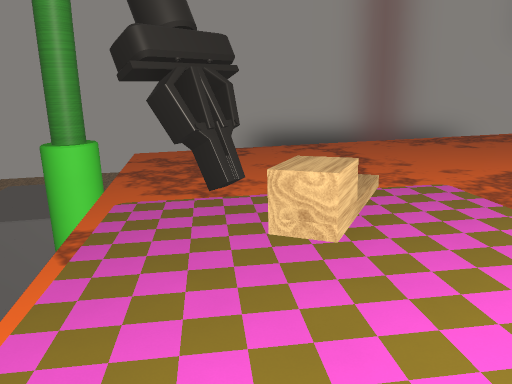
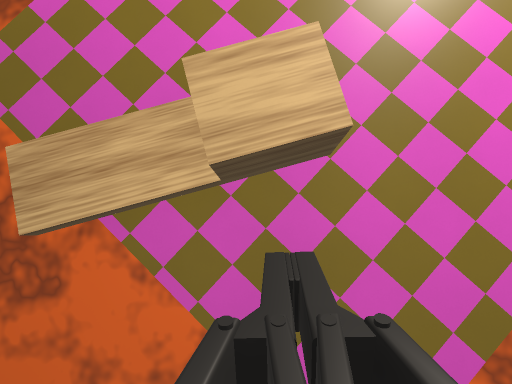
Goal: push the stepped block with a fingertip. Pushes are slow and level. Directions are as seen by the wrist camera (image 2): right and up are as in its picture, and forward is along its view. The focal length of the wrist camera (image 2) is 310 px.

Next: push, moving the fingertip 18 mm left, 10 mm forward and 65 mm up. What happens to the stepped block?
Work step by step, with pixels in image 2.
The push goes from (289, 276) to (250, 132).
In image 2, it goes mostly up.
The center of mass is at (215, 130). Projected to the push's height, it's at (213, 126).
The push's line passes right of the center of mass.
Pushing up, right of the center of mass, turns it counterclockwise.
Answer: It slides, and turns counterclockwise by about 15° (seen from above).
